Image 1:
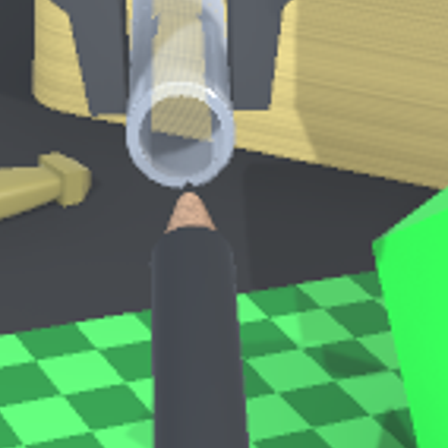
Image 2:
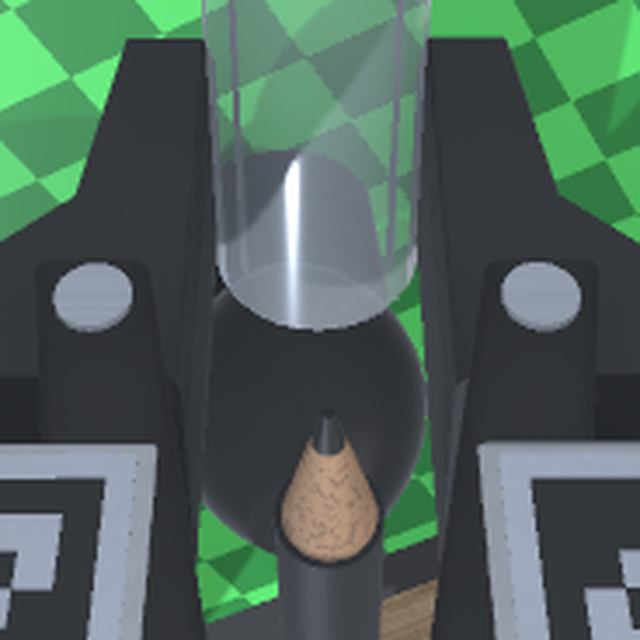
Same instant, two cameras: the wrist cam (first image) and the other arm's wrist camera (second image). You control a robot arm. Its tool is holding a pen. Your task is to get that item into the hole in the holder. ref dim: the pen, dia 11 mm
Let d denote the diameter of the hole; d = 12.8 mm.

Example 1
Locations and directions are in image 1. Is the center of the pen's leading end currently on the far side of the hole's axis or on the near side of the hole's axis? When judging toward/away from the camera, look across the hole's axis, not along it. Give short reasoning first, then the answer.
Image 1: leading end at (188, 185), hole at (180, 137)
Image 2: leading end at (328, 413), hole at (316, 250)
Let g be the gap along the axis, d the offset away from image 1's camera, and s the offset to the right in image 1
s ≈ 0.9 mm
In image 1 it looks 6.5 mm out along the axis: 0.38 g + 0.93 d = 6.5
In image 2 it looks 14.3 mm out along the axis: 0.65 g - 0.76 d - 0.01 s = 14.3
Solving: g = 20.4 mm, d = -1.4 mm
=> near side

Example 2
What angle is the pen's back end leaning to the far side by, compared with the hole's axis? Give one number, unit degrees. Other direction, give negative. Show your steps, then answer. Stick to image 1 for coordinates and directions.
Leading end at (188, 185)
50 mm back along its center line: (199, 407)
If it were straight, that would be at (194, 369)
The difference has a component of 38.9 px to the far side
At about 7.43 px/mm, that's 38.9 / 7.43 = 5.2 mm
Its back end leans asin(5.2 / 50) = 6° that way, so its leading end points to the near side
=> 6

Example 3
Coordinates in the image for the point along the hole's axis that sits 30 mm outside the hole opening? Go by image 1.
(182, 224)

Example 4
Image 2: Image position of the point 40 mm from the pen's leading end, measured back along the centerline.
(330, 603)

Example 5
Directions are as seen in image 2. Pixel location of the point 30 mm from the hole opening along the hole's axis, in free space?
(317, 461)

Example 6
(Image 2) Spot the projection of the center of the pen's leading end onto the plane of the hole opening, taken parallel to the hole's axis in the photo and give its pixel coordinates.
(328, 263)

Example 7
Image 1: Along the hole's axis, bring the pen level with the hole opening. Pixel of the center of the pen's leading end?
(186, 128)

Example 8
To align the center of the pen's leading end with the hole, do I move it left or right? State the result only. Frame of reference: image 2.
left

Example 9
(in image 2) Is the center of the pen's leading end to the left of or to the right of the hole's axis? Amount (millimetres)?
right, 1.0 mm

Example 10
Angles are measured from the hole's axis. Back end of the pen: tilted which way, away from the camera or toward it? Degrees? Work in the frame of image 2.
Away from the camera, 6°

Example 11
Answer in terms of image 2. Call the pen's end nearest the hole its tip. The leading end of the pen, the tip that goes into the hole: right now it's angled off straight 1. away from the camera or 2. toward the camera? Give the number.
2
